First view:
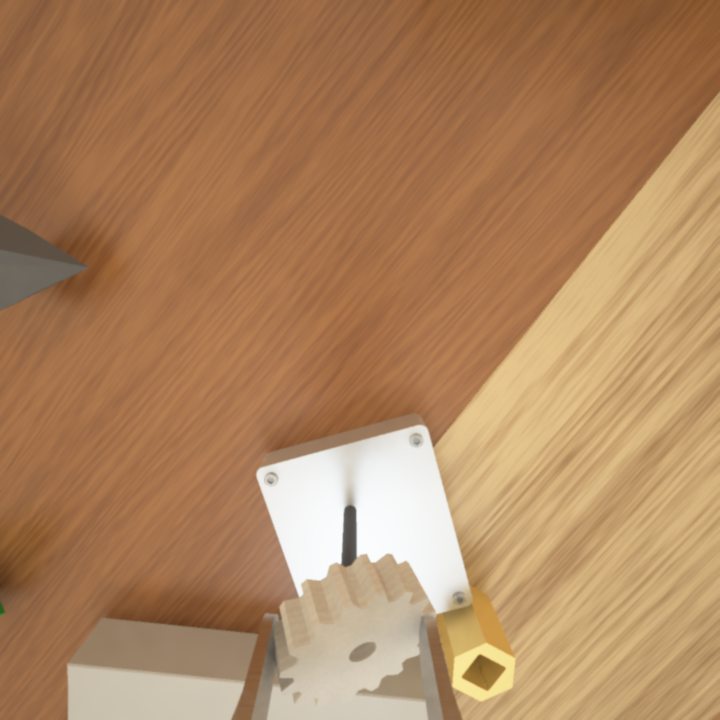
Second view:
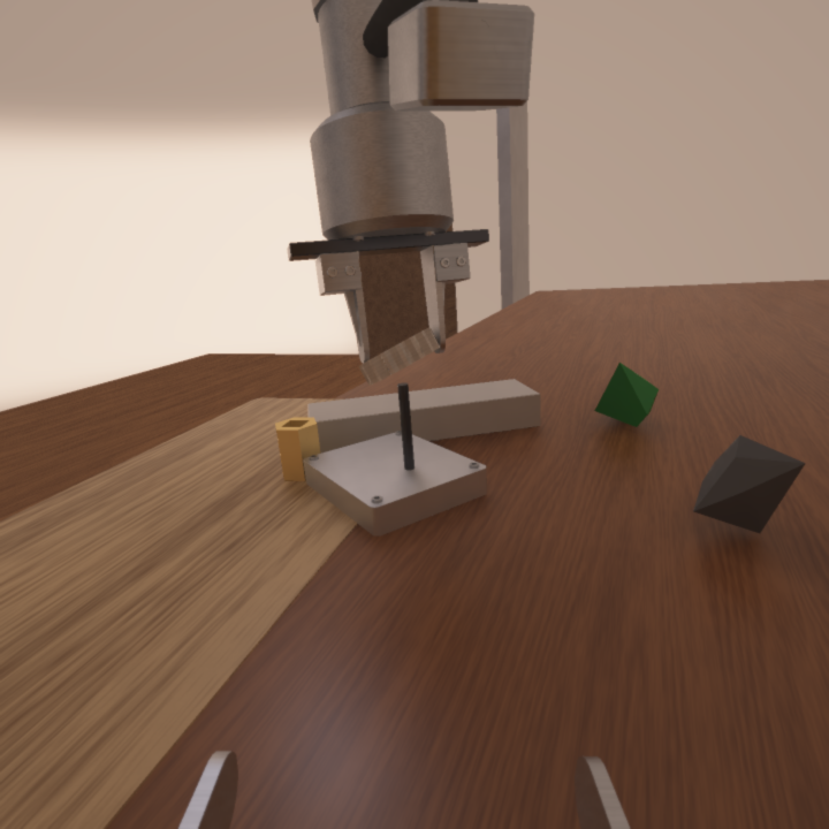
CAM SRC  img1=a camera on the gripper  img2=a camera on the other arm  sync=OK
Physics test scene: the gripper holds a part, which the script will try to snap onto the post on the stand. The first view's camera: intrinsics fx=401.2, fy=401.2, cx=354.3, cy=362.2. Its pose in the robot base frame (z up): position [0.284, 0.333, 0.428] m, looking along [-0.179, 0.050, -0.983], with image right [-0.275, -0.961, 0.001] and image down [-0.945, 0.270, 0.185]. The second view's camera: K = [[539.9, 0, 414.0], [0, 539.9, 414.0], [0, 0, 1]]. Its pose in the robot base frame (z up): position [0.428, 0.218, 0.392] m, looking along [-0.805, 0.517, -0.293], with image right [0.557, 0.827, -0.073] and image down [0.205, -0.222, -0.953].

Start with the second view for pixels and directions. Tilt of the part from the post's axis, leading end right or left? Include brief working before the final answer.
Leading end at (404, 366)
10 mm back along its center line: (395, 348)
If it were straight, that would be at (403, 346)
The difference has a component of 8.3 px left
At about 2.03 px/mm, that's 8.3 / 2.03 = 4.1 mm
Its rear end leans asin(4.1 / 10) = 24° that way, so its leading end points right
Answer: Right
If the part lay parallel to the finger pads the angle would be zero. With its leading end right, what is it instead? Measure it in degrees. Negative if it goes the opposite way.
21
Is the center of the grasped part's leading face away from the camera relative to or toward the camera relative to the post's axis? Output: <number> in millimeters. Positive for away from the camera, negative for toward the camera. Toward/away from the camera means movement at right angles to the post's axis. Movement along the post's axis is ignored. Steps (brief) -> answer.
The second view: leading end at (404, 366), post at (402, 384)
The first view: leading end at (347, 609), post at (348, 599)
Let g be the gap along the axis, d the offset away from the second view's camera, and s the offset to the right in the second view
s ≈ 1.8 mm
In the second view it looks 8.9 mm out along the axis: 0.97 g + 0.24 d = 8.9
In the first view it looks 2.3 mm out along the axis: 0.66 g + 0.73 d - 0.19 s = 2.3
Solving: g = 10.7 mm, d = -6.0 mm
Answer: -6.0
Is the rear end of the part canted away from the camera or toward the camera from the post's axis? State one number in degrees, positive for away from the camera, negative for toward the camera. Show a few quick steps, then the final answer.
If it were straight, the part would be seen about 78° from end-on
It's seen about 88° from end-on
Its rear end leans 88 - 78 = 10° away from the camera, so its leading end points toward the camera
Answer: 10
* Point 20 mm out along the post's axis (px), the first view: (347, 662)
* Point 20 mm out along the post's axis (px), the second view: (399, 345)
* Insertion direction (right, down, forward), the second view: [0.07, 0.95, 0.29]
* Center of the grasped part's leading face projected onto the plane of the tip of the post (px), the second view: (406, 386)
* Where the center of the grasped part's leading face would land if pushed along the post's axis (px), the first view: (348, 580)
